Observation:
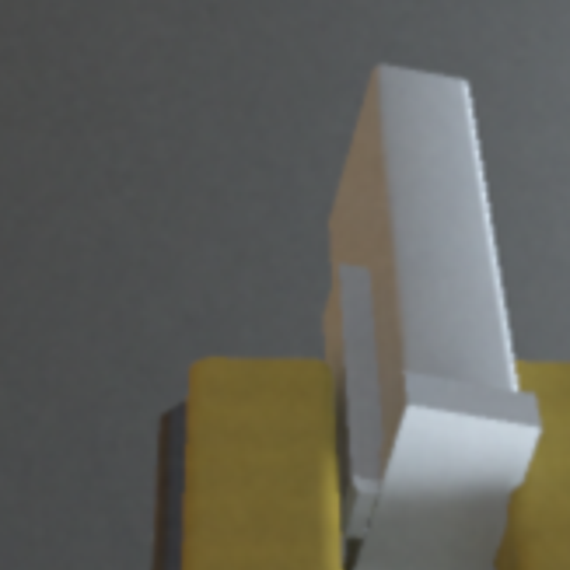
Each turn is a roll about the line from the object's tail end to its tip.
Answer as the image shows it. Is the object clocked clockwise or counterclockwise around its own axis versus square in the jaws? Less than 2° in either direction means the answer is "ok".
clockwise

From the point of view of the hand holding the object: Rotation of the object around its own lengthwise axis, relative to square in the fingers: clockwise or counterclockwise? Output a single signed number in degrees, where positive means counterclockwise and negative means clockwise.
-12

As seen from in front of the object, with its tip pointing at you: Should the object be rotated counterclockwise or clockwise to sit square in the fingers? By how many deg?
12° clockwise

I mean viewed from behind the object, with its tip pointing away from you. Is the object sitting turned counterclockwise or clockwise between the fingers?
clockwise
